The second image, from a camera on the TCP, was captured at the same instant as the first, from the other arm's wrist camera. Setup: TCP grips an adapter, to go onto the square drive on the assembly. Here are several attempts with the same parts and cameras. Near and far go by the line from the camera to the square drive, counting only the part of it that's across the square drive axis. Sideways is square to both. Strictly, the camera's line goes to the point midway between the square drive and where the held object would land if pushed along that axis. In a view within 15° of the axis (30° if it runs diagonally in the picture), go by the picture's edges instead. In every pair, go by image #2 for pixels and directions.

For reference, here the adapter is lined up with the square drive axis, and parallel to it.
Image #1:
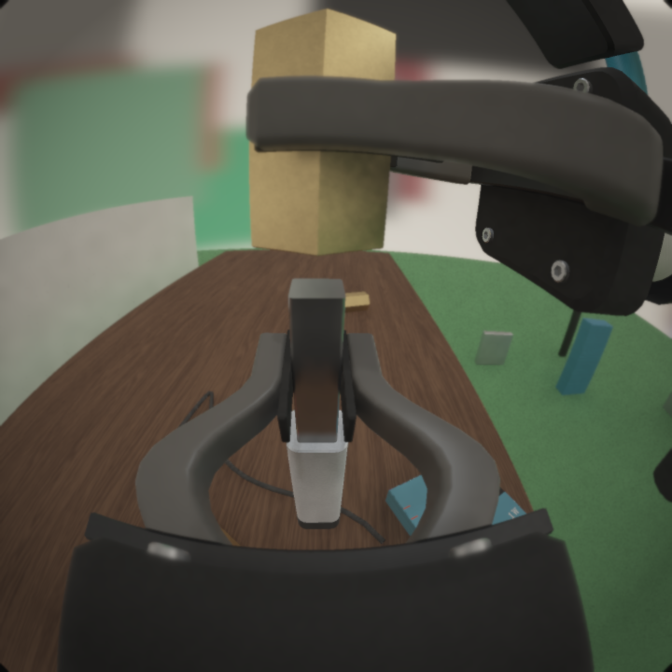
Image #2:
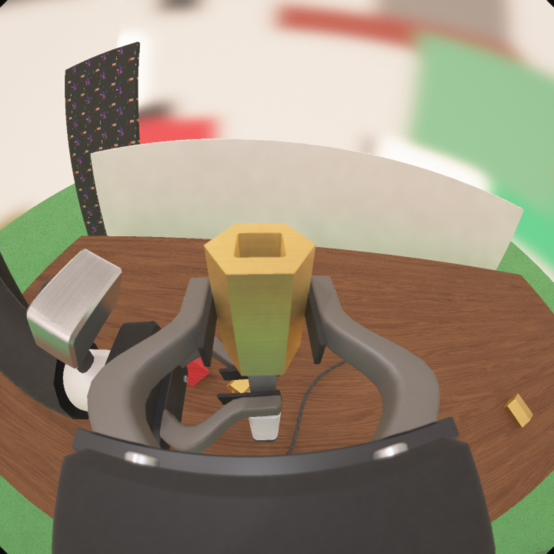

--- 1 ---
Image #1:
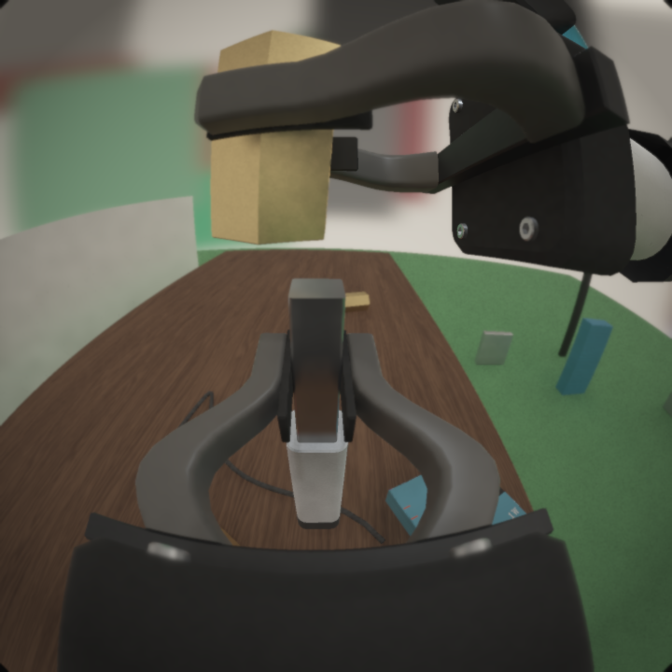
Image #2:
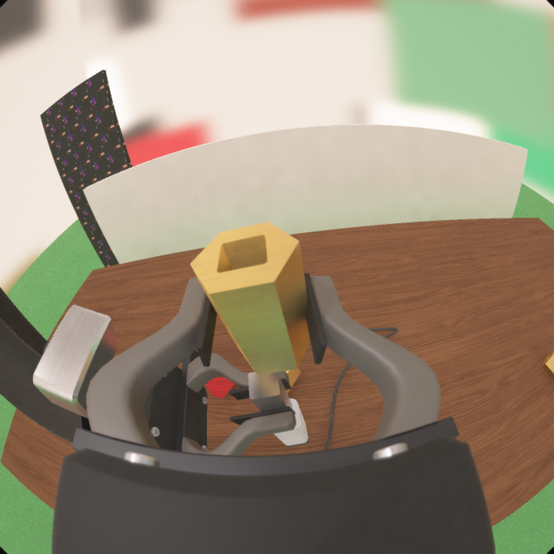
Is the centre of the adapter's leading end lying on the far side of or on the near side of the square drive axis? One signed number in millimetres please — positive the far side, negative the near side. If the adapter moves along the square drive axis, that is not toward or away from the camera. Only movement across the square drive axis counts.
8.8

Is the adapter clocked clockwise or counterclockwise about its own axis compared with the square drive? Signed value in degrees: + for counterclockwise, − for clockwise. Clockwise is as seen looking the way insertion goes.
-2.5

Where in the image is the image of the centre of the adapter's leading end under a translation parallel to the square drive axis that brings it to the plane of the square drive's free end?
[280, 357]

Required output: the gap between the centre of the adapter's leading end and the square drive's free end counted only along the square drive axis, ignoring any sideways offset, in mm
11.8

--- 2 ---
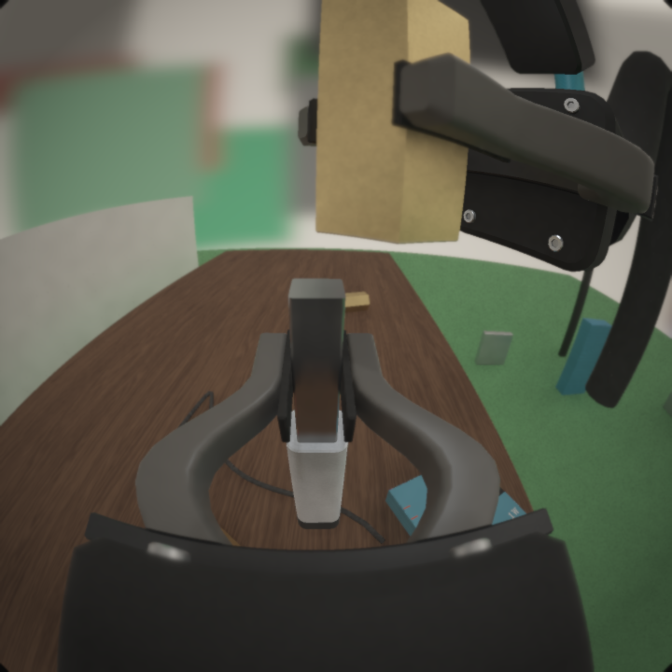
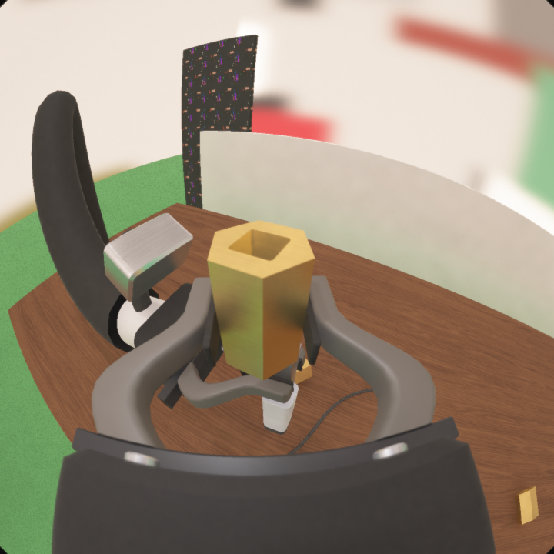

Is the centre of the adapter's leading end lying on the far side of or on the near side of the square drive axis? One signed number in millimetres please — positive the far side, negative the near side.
-10.3

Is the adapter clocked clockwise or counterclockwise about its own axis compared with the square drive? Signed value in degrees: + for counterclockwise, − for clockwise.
-3.2

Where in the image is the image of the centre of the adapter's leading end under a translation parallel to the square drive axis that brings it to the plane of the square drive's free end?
[261, 367]

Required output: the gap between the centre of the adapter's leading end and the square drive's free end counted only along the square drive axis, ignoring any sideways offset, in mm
15.6
